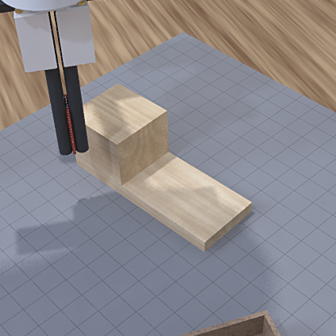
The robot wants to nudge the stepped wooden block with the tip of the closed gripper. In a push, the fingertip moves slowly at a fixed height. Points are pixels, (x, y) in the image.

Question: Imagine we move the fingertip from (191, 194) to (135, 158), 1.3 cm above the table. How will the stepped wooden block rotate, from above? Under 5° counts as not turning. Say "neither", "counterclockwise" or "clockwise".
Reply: neither
